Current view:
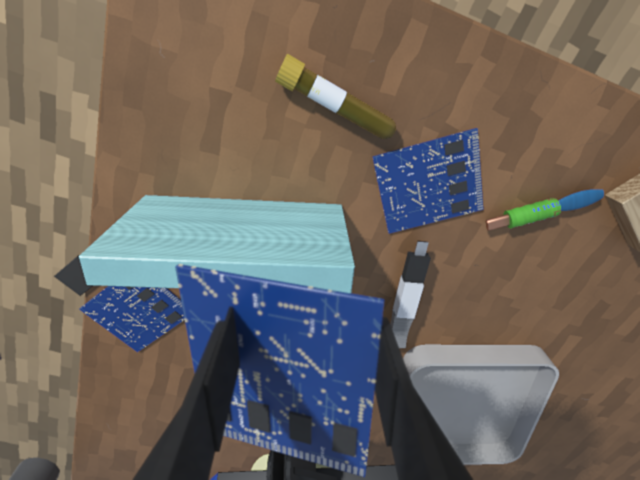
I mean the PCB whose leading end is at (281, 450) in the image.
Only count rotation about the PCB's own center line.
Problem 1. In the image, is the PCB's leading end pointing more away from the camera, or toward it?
away

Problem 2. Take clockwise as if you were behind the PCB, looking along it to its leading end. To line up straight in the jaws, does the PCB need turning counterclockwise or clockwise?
counterclockwise

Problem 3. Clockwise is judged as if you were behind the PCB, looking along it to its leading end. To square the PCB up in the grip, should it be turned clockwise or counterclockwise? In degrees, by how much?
counterclockwise, 18°

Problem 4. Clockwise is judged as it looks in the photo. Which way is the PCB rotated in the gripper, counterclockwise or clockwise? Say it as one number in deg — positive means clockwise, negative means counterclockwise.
+18

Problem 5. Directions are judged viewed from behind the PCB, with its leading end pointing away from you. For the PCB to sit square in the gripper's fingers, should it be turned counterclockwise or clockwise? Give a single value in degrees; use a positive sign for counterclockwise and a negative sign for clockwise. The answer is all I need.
+18
